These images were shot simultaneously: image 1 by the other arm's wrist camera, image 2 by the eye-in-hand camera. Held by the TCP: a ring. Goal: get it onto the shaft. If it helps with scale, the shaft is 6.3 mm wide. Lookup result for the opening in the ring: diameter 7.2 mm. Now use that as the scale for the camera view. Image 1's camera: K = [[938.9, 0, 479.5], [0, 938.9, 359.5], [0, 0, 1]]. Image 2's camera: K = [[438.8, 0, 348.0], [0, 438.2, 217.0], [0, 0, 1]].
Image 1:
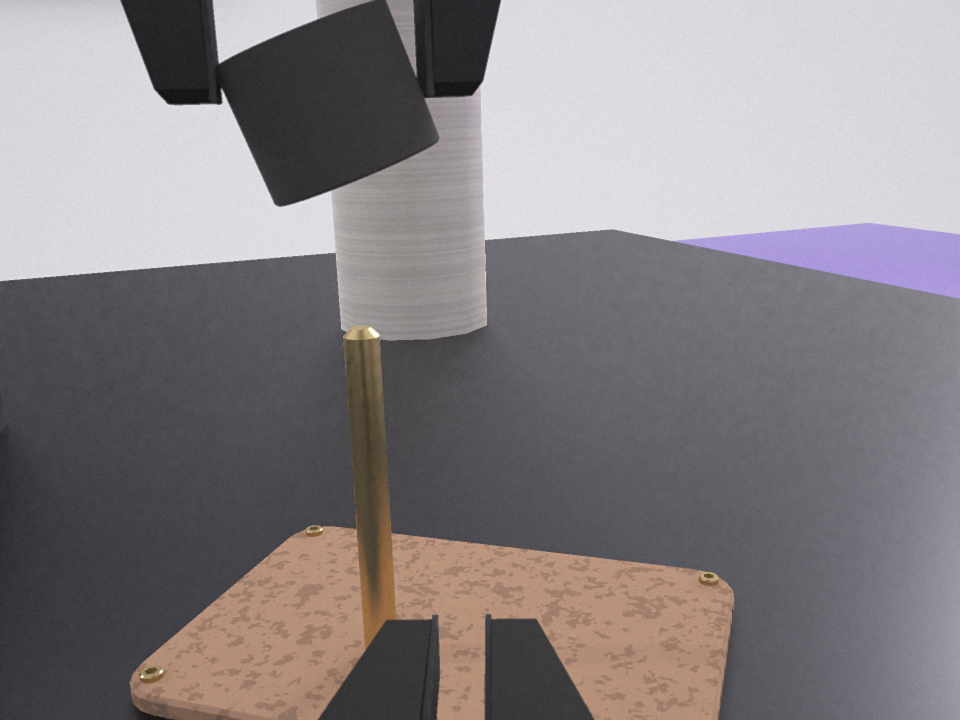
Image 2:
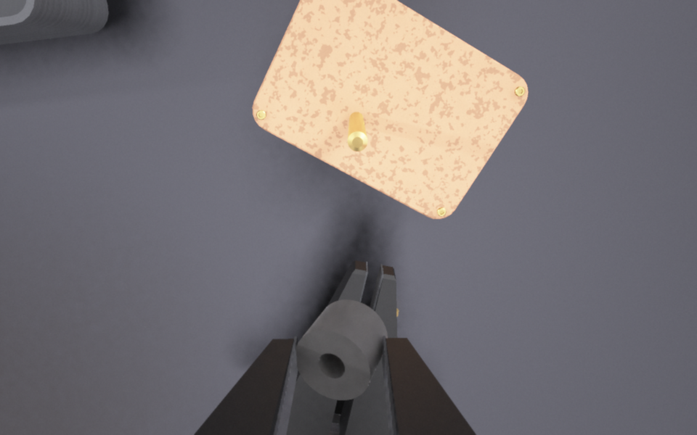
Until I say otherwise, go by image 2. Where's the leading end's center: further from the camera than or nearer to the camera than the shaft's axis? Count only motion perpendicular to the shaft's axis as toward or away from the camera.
further

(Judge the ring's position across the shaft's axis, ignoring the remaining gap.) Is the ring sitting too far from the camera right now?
Yes

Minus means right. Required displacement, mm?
-2.0 mm

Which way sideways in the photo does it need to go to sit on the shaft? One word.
right

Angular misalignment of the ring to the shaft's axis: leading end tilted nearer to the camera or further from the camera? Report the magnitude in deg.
0 deg

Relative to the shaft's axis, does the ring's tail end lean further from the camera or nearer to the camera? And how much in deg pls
0 deg

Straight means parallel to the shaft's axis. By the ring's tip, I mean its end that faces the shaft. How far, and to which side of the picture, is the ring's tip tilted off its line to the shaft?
20° to the right
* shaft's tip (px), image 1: [360, 327]
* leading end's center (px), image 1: [358, 173]
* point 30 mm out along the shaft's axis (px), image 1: [349, 148]
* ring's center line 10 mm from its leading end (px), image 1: [322, 88]
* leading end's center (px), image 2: [353, 331]
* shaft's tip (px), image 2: [357, 142]
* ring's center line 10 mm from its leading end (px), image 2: [340, 352]
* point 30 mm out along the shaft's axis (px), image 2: [358, 162]
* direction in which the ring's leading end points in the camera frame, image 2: [0.35, -0.31, 0.89]
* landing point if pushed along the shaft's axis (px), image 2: [353, 283]
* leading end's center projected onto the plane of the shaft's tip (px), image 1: [373, 412]

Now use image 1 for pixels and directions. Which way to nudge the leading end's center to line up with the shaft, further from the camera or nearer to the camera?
further

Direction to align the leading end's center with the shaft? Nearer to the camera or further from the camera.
further

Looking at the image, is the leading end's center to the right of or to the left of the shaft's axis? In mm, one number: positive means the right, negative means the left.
1.0

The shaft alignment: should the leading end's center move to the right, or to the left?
left
